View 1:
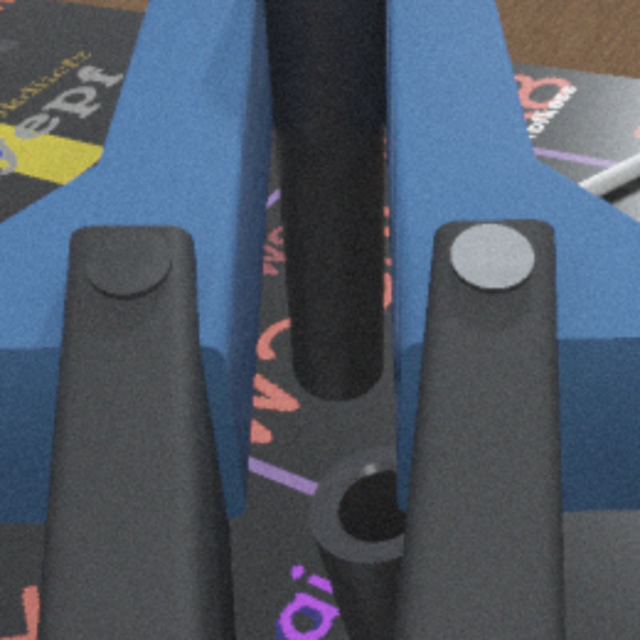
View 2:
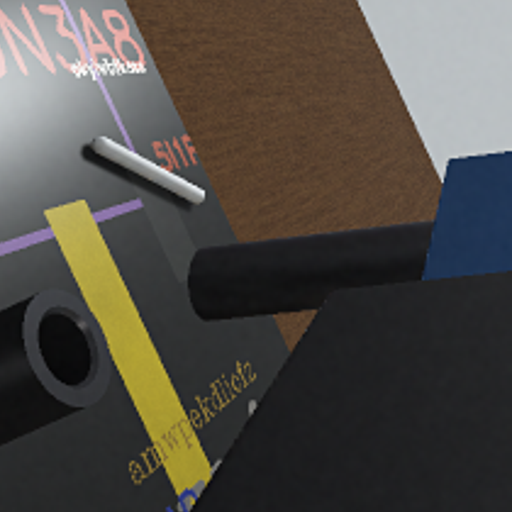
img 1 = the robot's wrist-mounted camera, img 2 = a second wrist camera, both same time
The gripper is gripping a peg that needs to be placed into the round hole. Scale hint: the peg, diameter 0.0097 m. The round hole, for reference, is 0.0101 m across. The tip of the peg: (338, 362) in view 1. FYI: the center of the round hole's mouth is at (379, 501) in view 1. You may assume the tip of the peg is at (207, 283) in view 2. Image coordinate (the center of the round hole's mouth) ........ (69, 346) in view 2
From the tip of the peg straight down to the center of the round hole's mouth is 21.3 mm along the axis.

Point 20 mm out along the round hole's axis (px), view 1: (341, 371)
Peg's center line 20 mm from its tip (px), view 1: (333, 237)
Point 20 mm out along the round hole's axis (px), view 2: (198, 287)
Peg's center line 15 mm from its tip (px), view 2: (314, 271)
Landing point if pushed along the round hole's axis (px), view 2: (69, 347)
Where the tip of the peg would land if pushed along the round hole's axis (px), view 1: (379, 501)

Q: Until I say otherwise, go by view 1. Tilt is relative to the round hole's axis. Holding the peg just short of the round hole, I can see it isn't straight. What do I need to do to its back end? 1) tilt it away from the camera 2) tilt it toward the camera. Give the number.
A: 1

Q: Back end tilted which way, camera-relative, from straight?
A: Toward the camera.

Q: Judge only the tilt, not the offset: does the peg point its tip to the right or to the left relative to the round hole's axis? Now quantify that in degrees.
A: 9 degrees left

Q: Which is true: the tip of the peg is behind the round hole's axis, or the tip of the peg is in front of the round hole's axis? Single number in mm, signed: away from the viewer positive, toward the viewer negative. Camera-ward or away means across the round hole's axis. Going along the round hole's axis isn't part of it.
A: 0.0

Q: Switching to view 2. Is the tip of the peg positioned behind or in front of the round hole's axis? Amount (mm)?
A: 0.0 mm

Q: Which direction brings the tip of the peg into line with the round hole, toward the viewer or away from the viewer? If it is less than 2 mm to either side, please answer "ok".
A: ok

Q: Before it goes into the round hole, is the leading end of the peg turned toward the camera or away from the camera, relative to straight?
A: away

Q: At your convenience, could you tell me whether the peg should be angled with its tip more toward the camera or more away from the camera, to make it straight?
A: Toward
